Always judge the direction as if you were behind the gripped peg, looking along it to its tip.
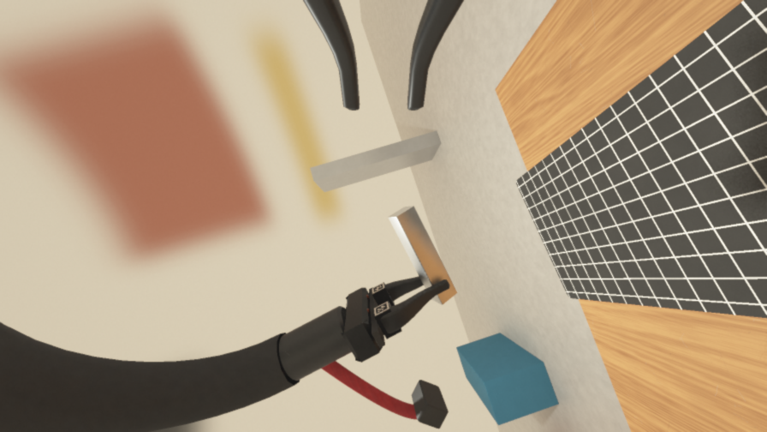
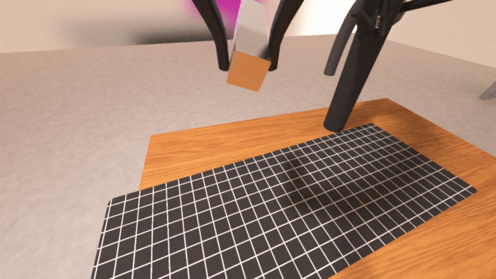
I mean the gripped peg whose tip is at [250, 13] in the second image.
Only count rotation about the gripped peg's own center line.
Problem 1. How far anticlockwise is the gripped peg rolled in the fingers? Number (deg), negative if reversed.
-17.9
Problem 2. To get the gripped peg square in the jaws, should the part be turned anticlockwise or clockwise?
Anticlockwise
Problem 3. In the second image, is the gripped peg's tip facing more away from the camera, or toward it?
Away
